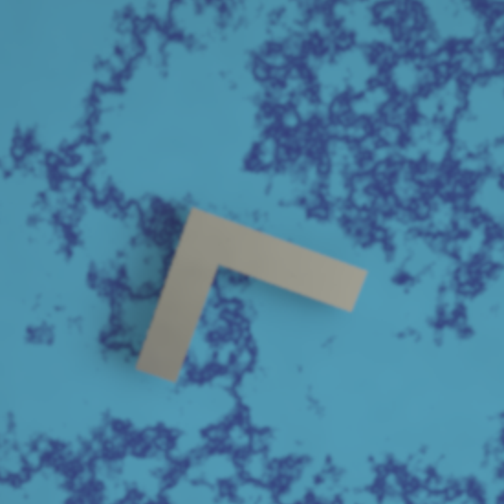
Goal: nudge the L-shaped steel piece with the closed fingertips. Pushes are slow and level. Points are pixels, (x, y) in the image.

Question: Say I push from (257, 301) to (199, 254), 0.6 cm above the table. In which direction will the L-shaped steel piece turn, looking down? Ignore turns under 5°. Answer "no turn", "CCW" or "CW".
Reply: no turn
